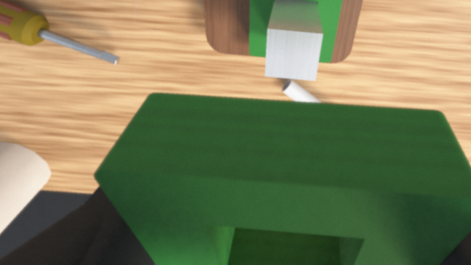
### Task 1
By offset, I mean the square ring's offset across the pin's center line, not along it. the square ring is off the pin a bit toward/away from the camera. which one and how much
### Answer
toward, 3 mm
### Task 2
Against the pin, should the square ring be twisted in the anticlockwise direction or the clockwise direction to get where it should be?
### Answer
clockwise
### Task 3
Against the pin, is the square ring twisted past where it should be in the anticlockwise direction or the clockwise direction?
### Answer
anticlockwise
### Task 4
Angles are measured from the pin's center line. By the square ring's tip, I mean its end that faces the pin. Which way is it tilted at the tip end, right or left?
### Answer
right
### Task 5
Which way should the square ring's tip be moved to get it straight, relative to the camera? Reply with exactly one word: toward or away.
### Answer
away
